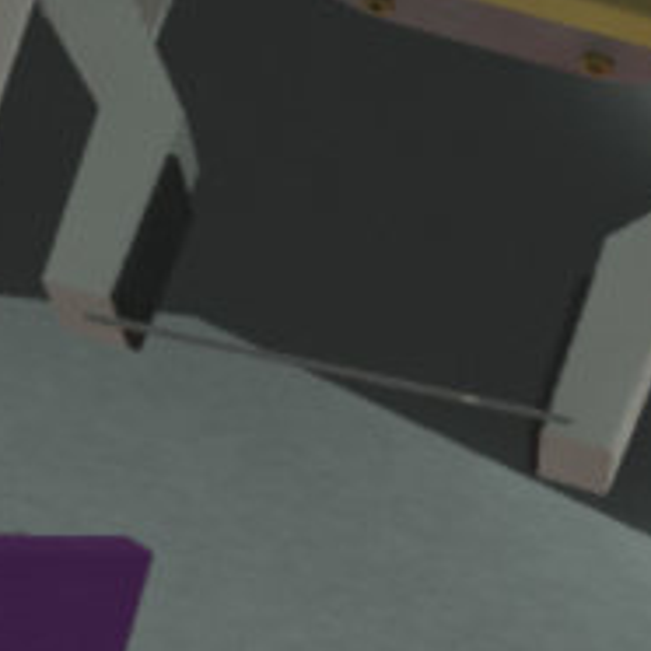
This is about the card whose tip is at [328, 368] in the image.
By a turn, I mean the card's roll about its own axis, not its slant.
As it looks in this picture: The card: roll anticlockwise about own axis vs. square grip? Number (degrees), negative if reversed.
5
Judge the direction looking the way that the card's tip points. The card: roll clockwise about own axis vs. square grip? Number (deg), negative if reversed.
5
